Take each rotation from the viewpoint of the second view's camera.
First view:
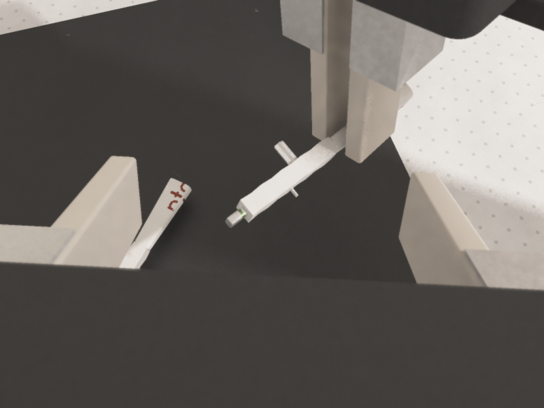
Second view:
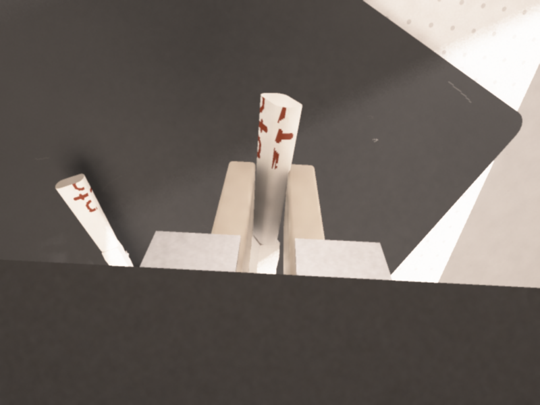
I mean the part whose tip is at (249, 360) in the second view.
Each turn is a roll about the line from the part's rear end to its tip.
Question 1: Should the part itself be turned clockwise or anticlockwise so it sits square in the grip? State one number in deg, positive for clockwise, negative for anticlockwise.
+26
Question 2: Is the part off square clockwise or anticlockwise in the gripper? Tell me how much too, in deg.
26° anticlockwise
